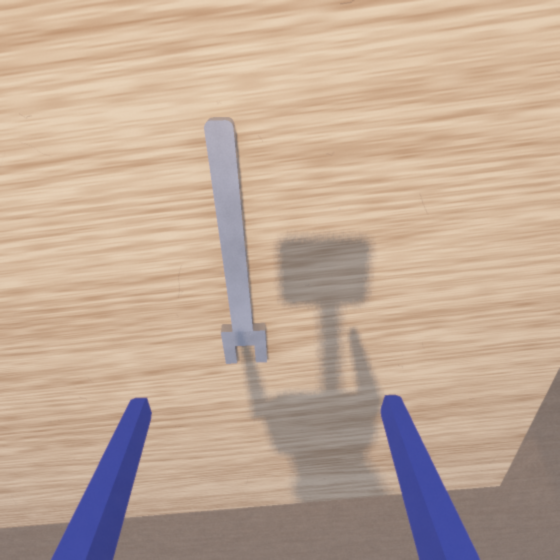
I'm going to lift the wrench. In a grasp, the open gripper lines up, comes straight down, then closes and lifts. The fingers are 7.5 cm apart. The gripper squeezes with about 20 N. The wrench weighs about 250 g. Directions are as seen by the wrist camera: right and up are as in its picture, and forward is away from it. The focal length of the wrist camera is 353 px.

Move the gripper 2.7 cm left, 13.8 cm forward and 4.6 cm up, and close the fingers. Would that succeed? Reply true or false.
true
